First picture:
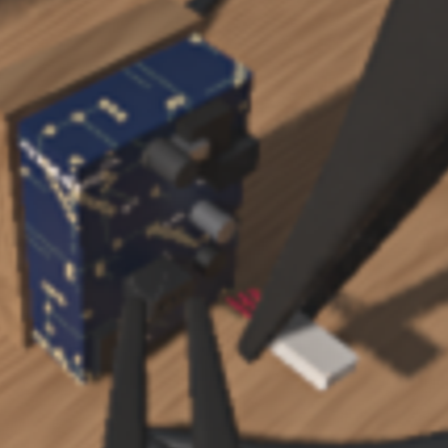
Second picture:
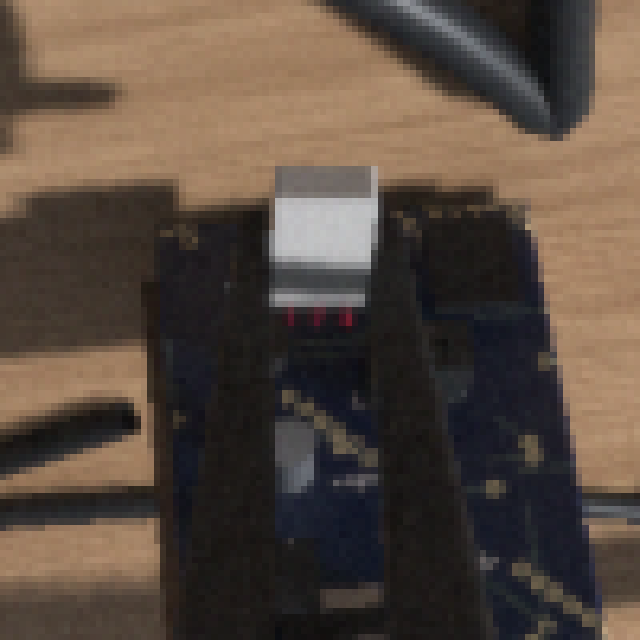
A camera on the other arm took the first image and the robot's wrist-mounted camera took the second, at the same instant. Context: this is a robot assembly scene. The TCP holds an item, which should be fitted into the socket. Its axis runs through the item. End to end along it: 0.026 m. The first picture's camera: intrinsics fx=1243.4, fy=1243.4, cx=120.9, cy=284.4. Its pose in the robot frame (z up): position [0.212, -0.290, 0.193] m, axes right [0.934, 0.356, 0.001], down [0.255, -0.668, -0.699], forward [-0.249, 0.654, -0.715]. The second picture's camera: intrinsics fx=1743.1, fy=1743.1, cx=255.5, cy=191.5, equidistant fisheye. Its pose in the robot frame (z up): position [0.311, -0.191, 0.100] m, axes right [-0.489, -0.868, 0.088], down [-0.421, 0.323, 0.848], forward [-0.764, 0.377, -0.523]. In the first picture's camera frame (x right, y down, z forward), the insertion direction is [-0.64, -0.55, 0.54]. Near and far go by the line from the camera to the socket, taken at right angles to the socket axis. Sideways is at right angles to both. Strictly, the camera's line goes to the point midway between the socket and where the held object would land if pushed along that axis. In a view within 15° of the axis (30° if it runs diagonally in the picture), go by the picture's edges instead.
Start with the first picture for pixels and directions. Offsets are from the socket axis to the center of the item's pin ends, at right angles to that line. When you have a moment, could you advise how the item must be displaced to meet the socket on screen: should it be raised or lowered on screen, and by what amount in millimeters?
Lowered, 8.7 mm
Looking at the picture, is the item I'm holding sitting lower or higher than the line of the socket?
higher
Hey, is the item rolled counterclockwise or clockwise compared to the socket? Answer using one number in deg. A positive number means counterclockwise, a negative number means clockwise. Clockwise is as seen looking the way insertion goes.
-5
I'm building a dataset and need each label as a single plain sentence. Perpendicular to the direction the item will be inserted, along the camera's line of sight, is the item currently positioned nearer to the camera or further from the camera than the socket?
It is positioned further from the camera.
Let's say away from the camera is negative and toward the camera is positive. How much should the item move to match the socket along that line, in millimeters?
+6.1 mm
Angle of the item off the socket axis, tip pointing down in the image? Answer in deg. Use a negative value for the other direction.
1
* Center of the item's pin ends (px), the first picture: (240, 295)
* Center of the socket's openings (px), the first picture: (173, 299)
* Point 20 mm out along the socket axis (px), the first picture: (246, 361)
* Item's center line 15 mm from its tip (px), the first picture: (296, 339)
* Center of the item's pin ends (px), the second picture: (316, 321)
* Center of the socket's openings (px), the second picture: (419, 346)
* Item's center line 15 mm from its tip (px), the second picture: (321, 246)
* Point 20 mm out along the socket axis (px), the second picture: (437, 247)
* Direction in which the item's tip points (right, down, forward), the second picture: [0.00, 0.51, 0.86]
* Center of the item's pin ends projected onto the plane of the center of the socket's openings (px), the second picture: (313, 354)
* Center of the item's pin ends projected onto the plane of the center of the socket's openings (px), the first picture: (214, 274)
